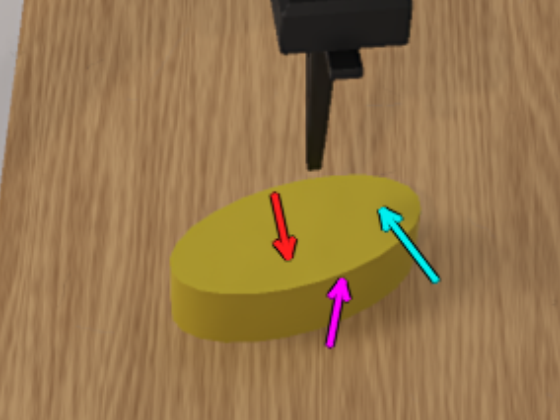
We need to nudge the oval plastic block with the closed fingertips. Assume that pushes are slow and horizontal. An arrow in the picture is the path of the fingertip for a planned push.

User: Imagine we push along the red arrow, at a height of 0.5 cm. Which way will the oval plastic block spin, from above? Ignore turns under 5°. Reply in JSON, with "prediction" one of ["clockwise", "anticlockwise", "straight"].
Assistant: {"prediction": "straight"}
